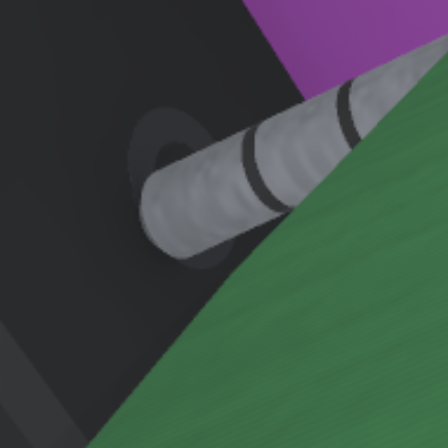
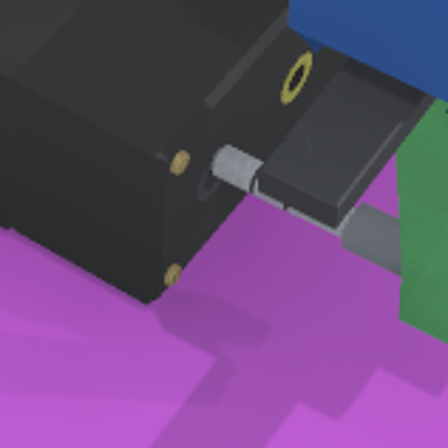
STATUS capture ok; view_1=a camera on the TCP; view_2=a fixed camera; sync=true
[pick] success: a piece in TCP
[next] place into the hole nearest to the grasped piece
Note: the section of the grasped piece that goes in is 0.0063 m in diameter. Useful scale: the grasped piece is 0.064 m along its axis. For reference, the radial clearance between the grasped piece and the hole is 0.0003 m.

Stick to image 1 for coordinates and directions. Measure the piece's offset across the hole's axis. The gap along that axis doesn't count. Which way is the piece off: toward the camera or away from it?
Toward the camera, 4.4 mm.
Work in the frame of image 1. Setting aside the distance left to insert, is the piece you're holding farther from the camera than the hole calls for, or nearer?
Nearer
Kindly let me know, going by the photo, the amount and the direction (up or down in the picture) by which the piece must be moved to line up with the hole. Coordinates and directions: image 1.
Up, 1.4 mm
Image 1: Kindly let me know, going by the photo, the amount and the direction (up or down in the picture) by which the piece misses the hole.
Down, 1.4 mm
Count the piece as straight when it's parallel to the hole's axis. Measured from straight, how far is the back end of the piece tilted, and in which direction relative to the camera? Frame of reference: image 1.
2°, toward the camera
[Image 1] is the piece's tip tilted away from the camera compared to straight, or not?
yes
